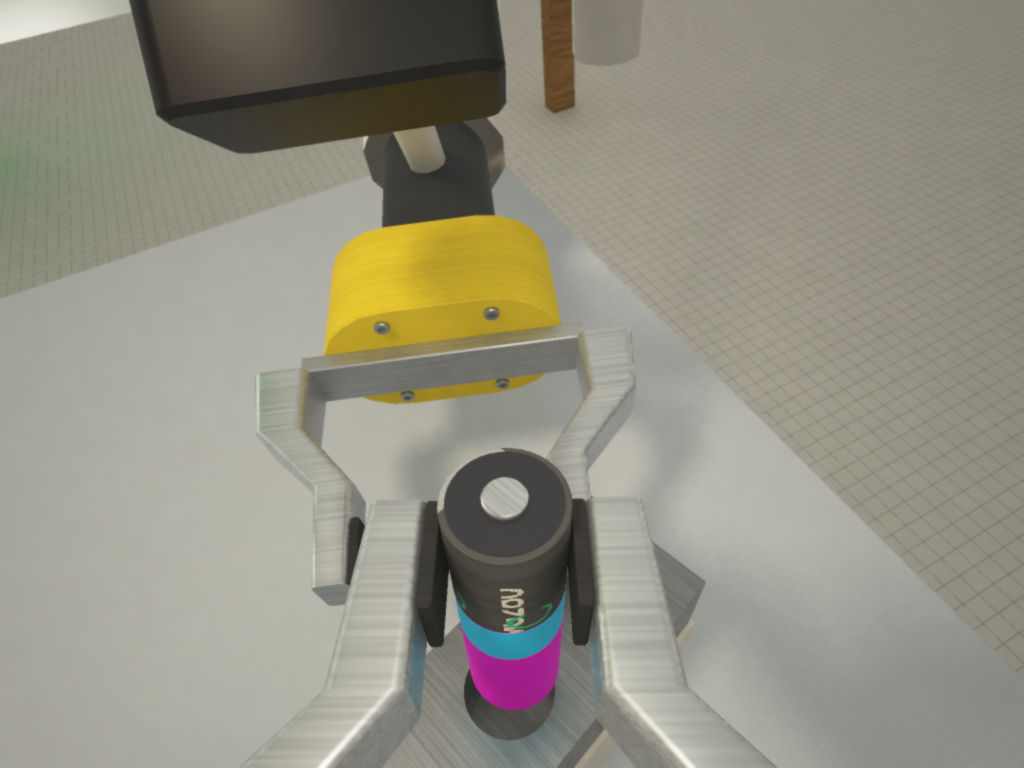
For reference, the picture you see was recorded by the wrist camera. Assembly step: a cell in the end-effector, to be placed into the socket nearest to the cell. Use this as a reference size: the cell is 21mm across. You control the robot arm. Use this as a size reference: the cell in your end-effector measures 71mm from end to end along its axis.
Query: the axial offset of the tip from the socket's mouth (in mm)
9.7

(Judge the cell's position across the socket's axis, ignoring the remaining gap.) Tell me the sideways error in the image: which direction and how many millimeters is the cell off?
Right, 1.8 mm

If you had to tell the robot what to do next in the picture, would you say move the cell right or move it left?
I'd say move it left.

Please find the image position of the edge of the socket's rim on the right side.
(554, 684)

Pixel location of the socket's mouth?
(509, 689)

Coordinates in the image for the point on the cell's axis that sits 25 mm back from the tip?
(511, 619)

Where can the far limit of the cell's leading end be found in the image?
(510, 619)

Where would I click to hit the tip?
(514, 662)

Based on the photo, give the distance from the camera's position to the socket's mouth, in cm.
16.9 cm

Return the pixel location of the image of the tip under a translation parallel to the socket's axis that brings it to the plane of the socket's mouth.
(515, 676)

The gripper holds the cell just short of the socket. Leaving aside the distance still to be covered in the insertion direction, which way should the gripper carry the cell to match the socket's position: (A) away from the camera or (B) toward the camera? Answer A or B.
B

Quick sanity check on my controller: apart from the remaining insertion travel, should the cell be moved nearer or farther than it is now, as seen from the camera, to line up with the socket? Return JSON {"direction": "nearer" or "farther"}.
{"direction": "nearer"}

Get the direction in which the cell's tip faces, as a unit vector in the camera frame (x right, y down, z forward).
[0.02, 0.69, 0.73]
